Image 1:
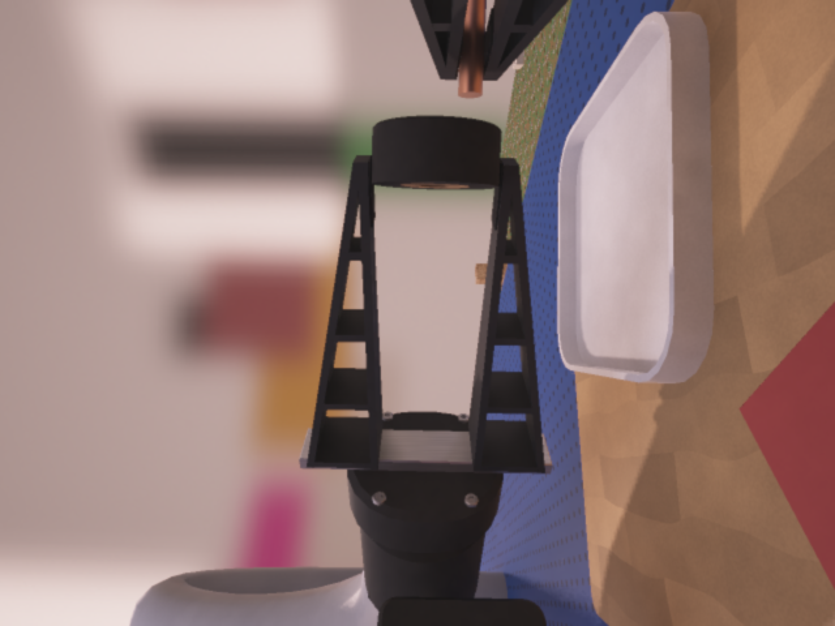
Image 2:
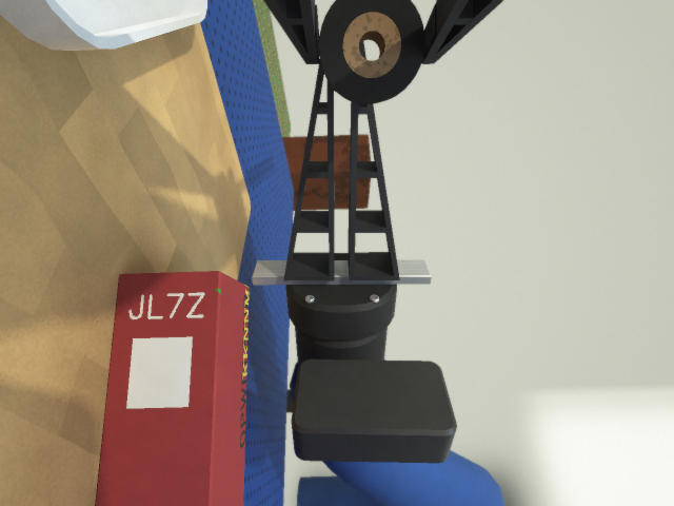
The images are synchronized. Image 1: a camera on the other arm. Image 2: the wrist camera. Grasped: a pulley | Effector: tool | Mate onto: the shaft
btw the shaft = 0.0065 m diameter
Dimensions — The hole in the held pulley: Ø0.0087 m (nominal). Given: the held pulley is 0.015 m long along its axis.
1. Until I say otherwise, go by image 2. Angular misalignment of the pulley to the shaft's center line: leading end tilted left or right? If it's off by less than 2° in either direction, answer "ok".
ok

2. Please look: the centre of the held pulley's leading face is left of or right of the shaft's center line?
right

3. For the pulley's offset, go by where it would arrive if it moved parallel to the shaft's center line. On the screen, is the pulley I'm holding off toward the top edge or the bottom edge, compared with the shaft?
bottom
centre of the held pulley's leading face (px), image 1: (436, 128)
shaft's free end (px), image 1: (470, 95)
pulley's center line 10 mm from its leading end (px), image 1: (435, 167)
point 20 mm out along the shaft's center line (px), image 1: (467, 172)
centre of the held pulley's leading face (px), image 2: (367, 53)
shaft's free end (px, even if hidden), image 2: (343, 54)
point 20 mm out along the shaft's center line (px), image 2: (344, 45)
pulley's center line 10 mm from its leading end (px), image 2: (370, 48)
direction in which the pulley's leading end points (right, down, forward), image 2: [-0.01, -0.35, 0.94]
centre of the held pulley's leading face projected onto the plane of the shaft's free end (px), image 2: (365, 56)
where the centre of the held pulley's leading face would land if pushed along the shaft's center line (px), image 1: (437, 93)
